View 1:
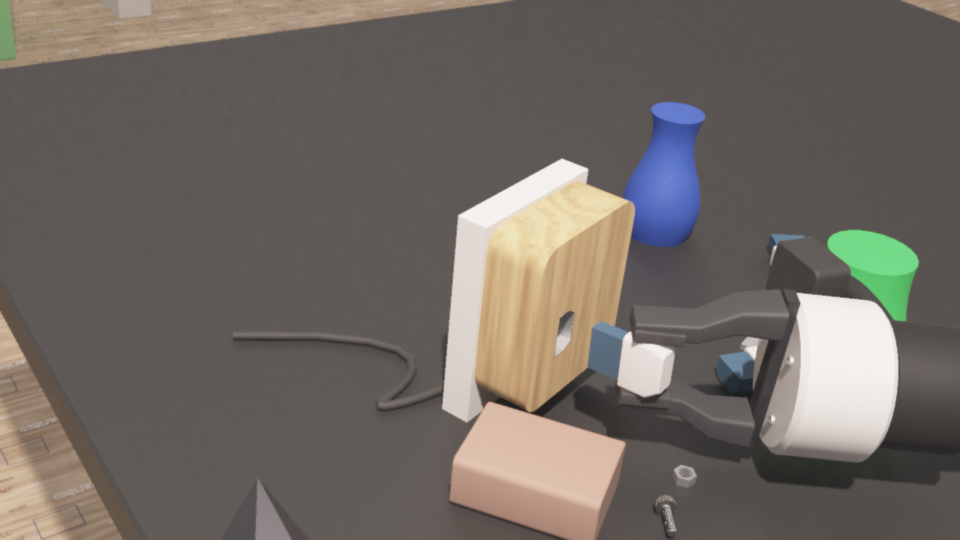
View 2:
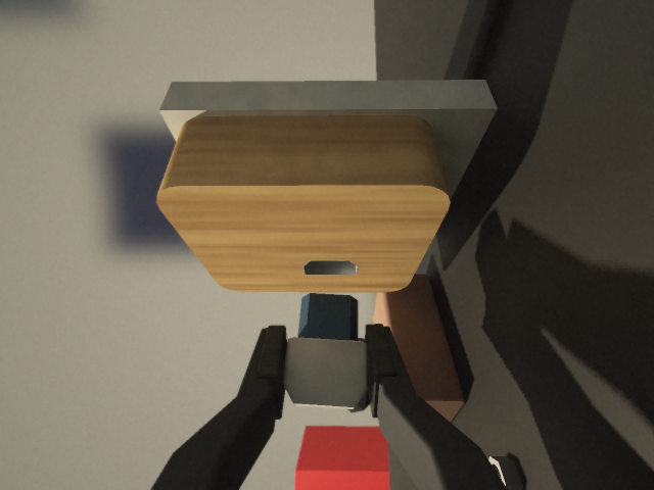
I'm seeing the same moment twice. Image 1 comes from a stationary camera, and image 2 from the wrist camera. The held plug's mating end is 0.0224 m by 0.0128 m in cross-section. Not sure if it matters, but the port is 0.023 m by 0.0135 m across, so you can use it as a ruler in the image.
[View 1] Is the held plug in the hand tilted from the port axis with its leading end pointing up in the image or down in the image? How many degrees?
down, 2°

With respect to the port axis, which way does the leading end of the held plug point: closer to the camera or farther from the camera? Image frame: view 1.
farther

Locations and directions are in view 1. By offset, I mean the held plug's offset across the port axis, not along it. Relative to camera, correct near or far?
Near

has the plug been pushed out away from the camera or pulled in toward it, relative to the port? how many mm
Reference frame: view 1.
pushed out away from the camera, 3 mm
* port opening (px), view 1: (564, 331)
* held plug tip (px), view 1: (596, 341)
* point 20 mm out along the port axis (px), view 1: (599, 348)
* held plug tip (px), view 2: (330, 299)
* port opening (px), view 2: (330, 267)
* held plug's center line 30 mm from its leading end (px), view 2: (325, 380)
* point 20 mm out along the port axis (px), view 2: (330, 312)
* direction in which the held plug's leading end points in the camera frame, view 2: [0.06, -0.86, 0.50]
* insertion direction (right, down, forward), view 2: [0.01, -0.86, 0.51]
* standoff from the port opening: 1.6 cm
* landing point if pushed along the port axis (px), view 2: (330, 264)
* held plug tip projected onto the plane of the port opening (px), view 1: (568, 328)
